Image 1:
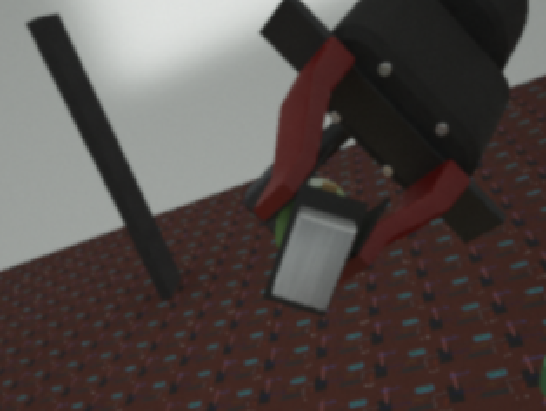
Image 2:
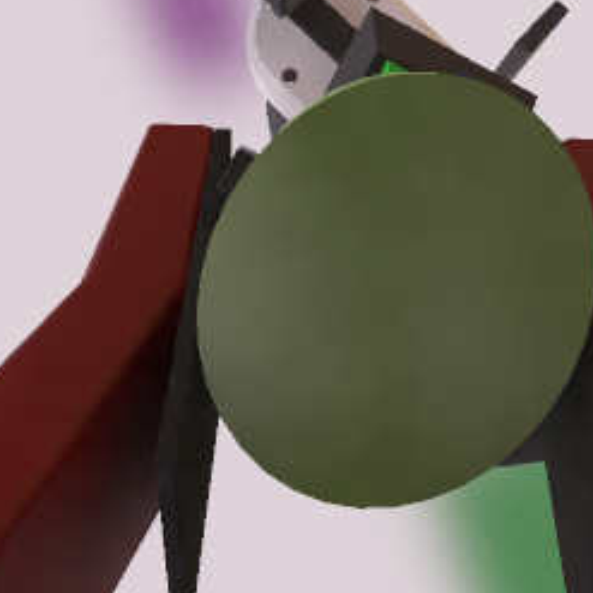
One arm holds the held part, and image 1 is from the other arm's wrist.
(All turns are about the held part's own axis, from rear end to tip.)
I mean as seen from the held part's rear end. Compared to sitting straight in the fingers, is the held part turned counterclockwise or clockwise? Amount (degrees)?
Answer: clockwise, 26 deg
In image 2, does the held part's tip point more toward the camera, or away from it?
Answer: away
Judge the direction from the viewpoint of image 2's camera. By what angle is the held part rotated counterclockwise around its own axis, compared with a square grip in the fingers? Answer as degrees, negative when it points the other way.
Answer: -26
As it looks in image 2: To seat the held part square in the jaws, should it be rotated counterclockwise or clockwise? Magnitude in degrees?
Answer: counterclockwise, 26 deg
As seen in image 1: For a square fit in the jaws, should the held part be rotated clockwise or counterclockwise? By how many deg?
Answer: clockwise, 26 deg
